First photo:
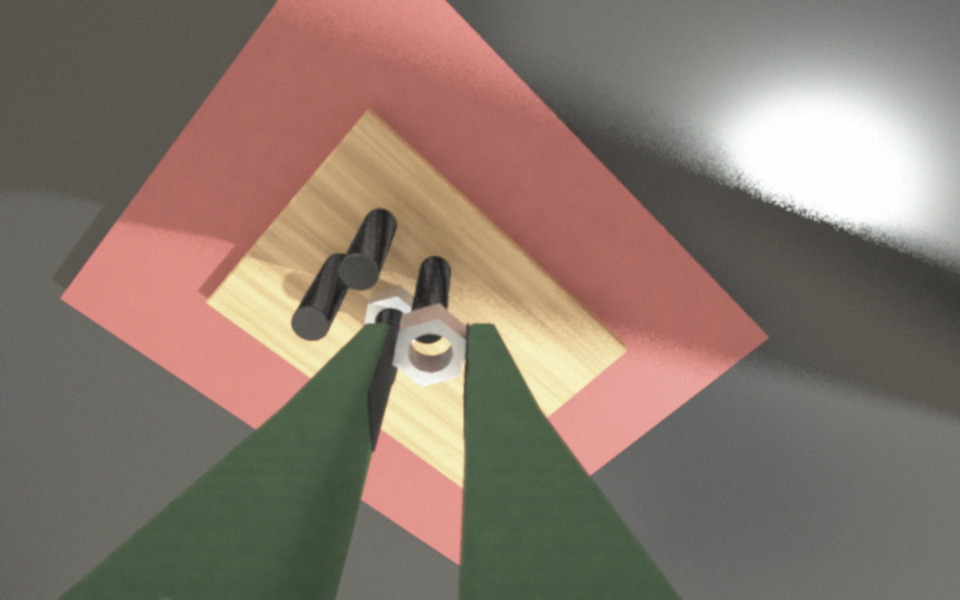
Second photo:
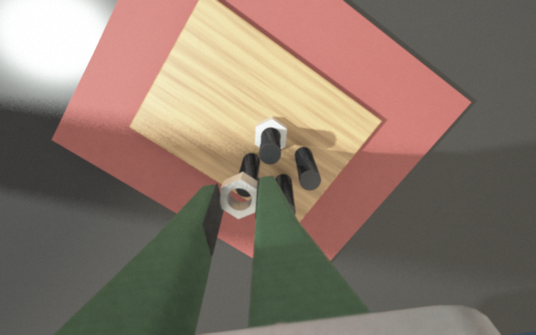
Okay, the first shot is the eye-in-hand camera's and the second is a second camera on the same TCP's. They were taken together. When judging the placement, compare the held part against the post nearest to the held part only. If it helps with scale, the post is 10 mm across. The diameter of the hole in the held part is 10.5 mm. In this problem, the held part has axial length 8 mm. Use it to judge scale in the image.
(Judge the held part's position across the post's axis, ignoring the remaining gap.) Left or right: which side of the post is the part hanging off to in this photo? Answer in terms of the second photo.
left
